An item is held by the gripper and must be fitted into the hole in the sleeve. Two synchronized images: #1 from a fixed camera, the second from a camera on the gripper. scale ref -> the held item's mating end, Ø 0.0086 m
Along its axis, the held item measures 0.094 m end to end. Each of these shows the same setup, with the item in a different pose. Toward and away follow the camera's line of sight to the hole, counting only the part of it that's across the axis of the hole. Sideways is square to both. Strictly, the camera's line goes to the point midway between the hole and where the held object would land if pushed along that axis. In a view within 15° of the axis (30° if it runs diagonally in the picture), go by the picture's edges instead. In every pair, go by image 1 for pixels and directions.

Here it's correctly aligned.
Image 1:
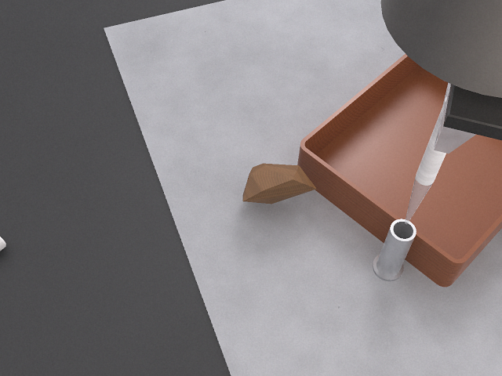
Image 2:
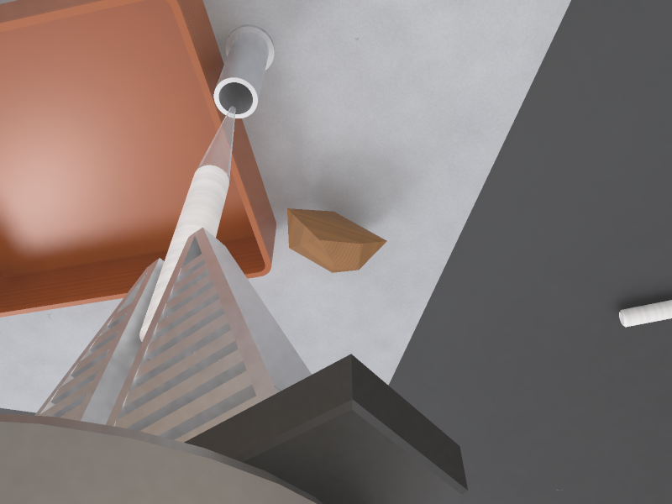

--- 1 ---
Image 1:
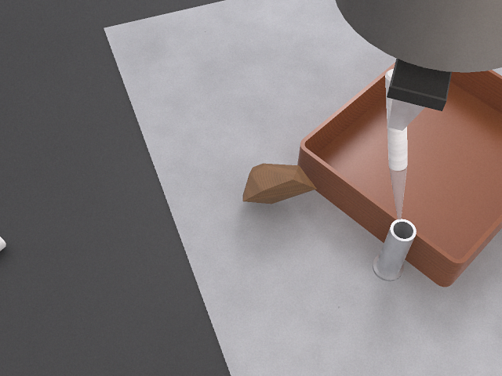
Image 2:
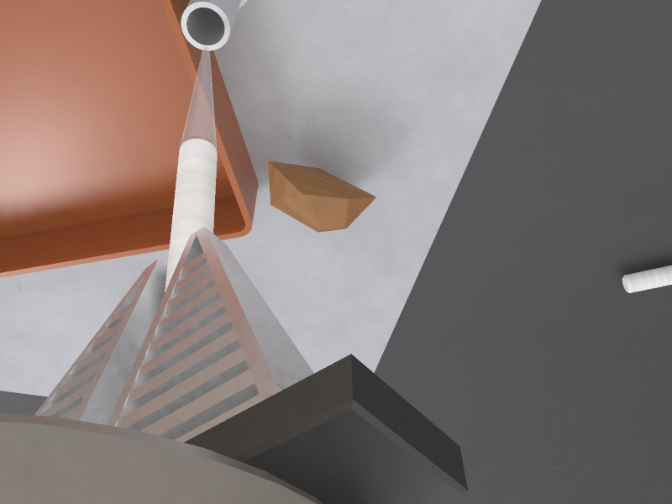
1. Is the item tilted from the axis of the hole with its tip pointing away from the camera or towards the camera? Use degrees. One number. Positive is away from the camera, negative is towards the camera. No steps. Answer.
-4.1
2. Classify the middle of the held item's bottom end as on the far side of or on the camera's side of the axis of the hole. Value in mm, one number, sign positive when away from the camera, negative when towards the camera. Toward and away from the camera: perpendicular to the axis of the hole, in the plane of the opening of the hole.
+1.8
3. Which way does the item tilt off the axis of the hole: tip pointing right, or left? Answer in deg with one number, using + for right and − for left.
+14.5
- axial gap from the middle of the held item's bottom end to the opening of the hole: 5.3 mm

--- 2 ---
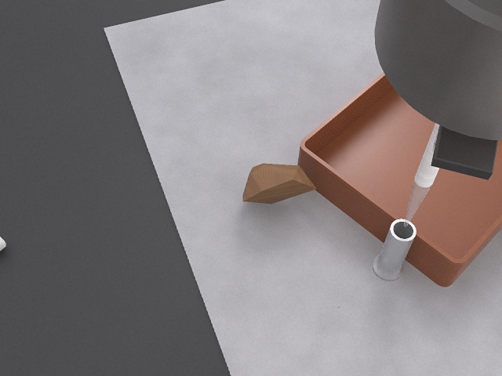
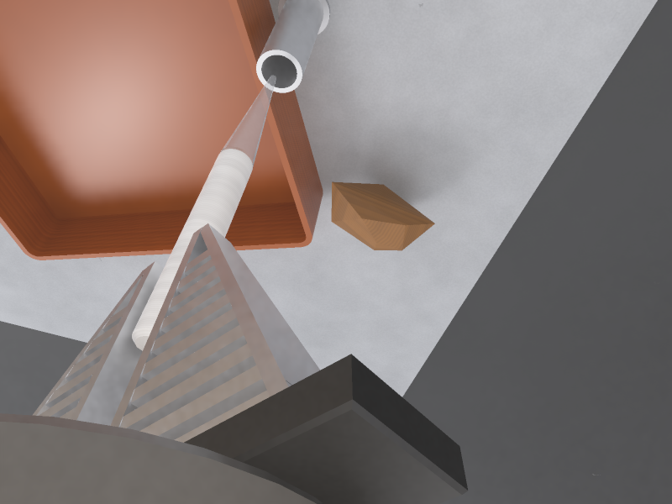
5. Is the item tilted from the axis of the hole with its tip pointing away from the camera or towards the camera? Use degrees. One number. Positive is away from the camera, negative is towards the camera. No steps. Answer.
-1.5
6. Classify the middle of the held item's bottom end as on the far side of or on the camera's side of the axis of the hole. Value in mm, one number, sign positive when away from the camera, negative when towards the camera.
+1.4
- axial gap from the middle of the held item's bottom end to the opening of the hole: 2.4 mm

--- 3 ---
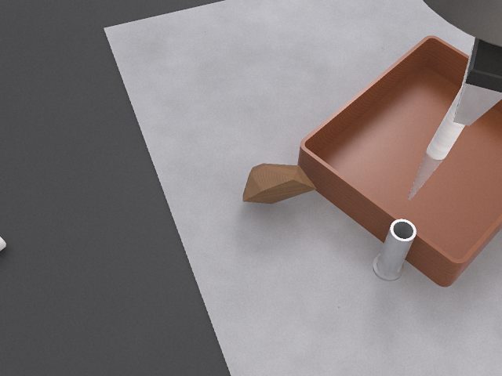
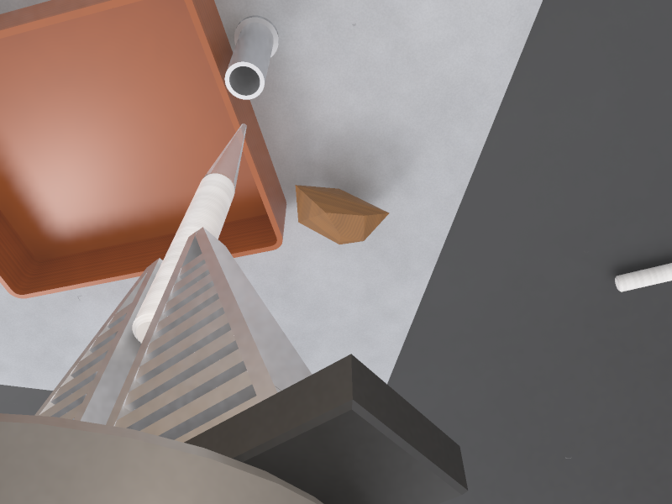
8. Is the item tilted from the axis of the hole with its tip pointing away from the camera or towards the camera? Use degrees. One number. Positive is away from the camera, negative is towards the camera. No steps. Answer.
+0.3
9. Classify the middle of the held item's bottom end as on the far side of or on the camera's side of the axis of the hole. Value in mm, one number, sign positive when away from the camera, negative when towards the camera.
-1.7
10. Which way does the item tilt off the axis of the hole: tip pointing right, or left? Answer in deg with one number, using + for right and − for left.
-5.0
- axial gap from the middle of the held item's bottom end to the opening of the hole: 29.9 mm

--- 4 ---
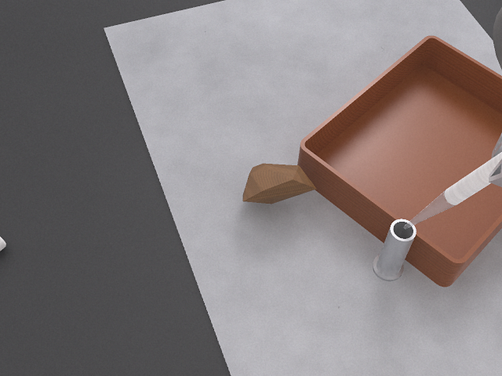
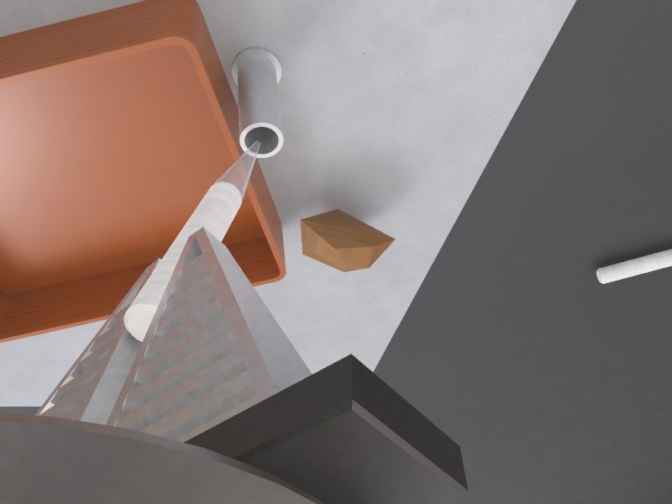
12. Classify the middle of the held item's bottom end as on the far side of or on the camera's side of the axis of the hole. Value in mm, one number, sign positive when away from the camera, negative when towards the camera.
+1.4
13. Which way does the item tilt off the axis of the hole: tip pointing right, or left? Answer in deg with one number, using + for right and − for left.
-21.6
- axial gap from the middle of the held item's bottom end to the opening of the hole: 0.5 mm

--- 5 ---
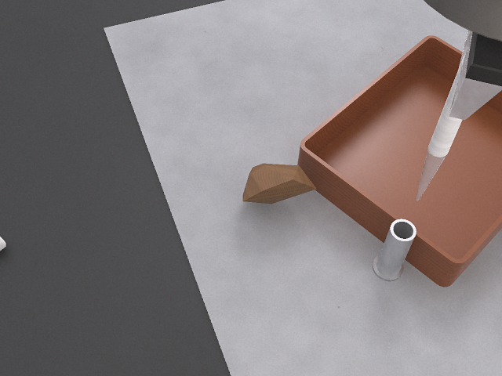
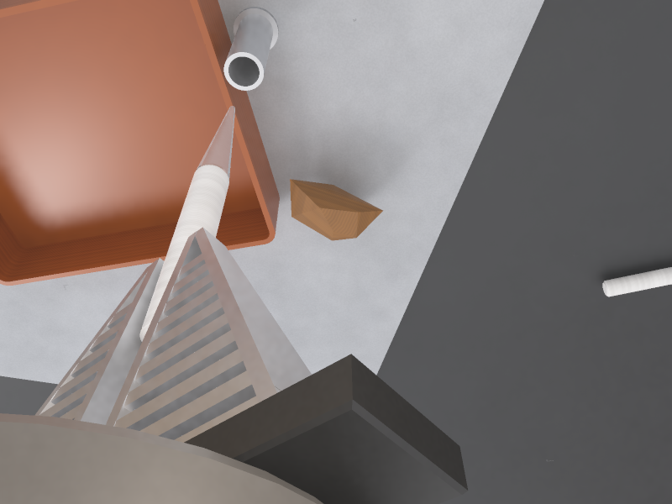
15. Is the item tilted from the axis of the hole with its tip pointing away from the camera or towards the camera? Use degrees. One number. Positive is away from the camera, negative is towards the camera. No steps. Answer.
0.0
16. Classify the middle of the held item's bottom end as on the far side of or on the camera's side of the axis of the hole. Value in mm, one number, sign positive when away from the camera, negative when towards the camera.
-0.5
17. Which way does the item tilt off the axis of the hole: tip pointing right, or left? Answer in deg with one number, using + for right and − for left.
+0.1
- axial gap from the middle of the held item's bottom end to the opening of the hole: 30.0 mm
